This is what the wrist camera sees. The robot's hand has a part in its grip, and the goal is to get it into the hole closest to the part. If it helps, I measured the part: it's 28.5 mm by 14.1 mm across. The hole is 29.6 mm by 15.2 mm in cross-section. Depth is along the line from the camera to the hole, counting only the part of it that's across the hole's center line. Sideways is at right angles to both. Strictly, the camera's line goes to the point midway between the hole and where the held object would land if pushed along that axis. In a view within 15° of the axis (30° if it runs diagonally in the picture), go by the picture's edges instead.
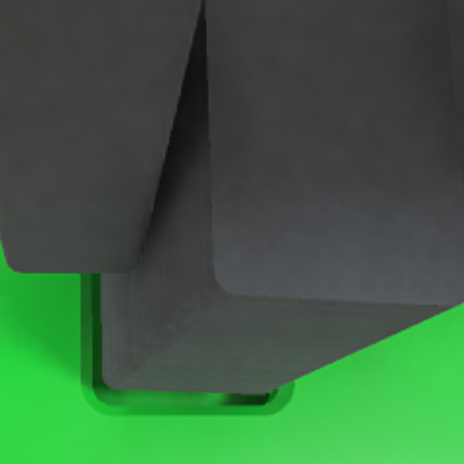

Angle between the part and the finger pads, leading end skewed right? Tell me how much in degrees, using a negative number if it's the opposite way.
-9
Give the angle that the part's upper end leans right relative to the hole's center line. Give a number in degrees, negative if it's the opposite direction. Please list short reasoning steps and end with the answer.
Leading end at (185, 218)
20 mm back along its center line: (303, 76)
If it were straight, that would be at (247, 77)
The difference has a component of 50.5 px right
At about 17.71 px/mm, that's 50.5 / 17.71 = 2.9 mm
Its upper end leans asin(2.9 / 20) = 8° that way, so its leading end points left
=> 8
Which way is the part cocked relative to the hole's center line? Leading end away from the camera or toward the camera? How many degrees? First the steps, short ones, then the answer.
Leading end at (185, 218)
20 mm back along its center line: (303, 76)
If it were straight, that would be at (247, 77)
The difference has a component of 24.8 px away from the camera
At about 16.44 px/mm, that's 24.8 / 16.44 = 1.5 mm
Its upper end leans asin(1.5 / 20) = 4° that way, so its leading end points toward the camera
=> 4 deg toward
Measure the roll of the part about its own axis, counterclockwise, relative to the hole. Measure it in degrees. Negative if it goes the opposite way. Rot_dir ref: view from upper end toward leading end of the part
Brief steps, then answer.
Across its leading end, its midline runs from (100, 213) to (267, 224)
Matched to the hole, that would run from (100, 213) to (267, 224)
So it's rolled about 0°
=> 0
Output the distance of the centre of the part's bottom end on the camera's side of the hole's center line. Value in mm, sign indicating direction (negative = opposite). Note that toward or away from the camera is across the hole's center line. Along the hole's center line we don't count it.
0.0
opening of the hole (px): (183, 226)
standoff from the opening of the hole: 1.4 mm
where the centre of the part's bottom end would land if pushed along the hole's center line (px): (182, 225)
